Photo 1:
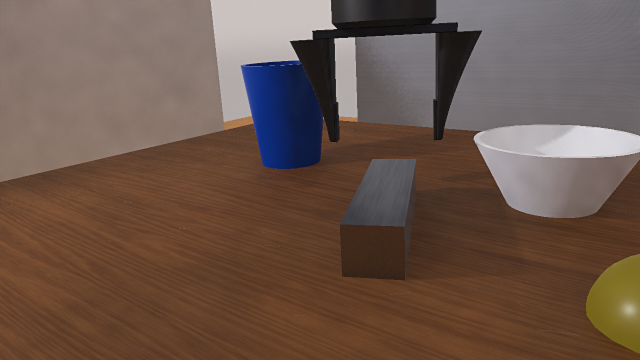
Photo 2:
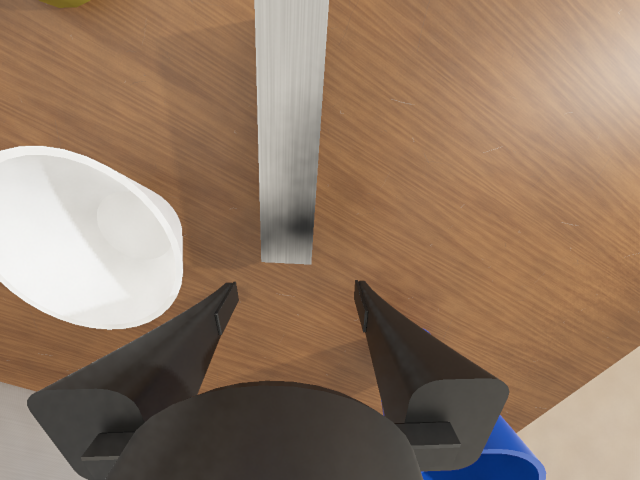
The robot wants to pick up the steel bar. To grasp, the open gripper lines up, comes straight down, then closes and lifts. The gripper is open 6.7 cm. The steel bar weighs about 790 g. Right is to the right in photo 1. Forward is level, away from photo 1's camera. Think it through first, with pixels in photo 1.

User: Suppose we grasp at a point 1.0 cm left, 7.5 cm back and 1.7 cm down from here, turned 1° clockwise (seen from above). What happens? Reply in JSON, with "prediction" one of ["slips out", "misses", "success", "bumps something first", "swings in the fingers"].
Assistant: Open fingertips: (327, 195) and (444, 196)
Their height above the table: 2.1 cm
Way in: clear.
The fingers overlap it by 0.6 cm from their tips.
Width at the pads: 3.0 cm
Once gripped, the pads press on it head-on.
Weight: about 790 g
Center of mass: (385, 207), 0.3 cm horizontally from the middle of where it's gripped
The pads can hold that.
Answer: {"prediction": "success"}
